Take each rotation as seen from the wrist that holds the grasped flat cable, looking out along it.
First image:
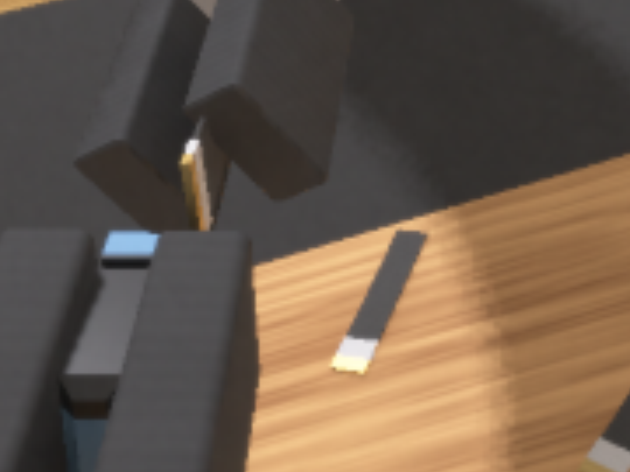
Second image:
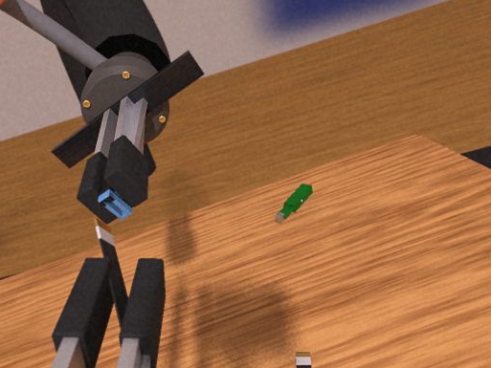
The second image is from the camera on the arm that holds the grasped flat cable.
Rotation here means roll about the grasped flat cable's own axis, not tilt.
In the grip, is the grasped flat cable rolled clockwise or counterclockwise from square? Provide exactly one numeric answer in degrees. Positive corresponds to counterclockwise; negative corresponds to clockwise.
22
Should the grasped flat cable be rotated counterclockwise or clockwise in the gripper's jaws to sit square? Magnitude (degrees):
Clockwise, 22°
